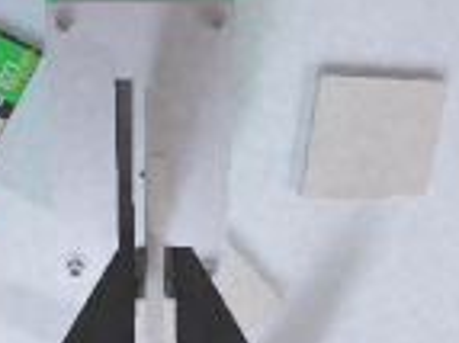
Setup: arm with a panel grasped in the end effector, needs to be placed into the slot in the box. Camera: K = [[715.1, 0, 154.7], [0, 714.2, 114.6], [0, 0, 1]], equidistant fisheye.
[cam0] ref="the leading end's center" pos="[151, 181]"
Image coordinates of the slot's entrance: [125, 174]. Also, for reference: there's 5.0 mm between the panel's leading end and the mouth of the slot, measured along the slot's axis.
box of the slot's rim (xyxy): [114, 77, 134, 260]
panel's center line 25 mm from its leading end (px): [153, 220]
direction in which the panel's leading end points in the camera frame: [-0.02, -0.32, 0.95]
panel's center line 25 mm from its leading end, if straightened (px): [153, 220]
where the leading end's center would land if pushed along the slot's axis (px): [150, 175]
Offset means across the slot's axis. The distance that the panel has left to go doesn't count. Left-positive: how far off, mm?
-7.8 mm
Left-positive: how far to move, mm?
7.8 mm
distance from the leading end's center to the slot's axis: 7.8 mm
